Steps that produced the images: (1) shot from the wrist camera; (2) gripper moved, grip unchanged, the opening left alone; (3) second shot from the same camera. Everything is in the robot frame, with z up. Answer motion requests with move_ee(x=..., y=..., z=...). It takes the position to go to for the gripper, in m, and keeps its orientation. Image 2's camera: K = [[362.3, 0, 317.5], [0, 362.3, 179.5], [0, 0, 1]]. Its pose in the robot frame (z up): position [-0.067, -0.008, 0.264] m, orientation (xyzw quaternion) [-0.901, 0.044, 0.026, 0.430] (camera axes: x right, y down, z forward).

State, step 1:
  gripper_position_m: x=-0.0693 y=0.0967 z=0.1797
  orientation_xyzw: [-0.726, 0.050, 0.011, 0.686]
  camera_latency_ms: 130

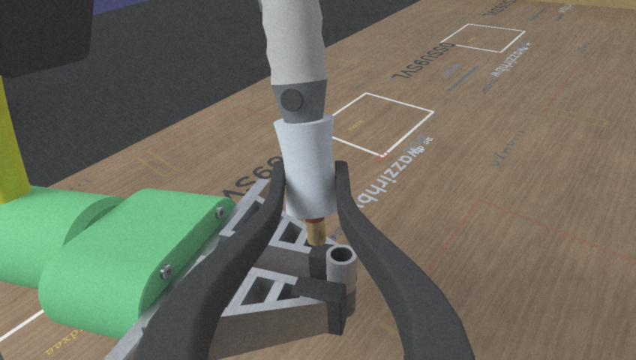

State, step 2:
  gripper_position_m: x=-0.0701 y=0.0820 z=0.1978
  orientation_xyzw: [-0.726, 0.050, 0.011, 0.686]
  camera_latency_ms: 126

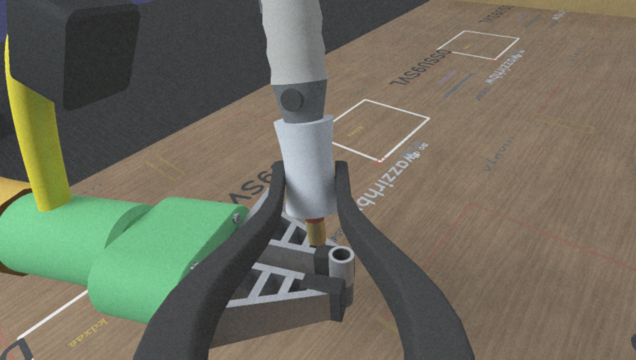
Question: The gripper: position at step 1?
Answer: x=-0.0693 y=0.0967 z=0.1797
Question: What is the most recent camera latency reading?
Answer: 126 ms
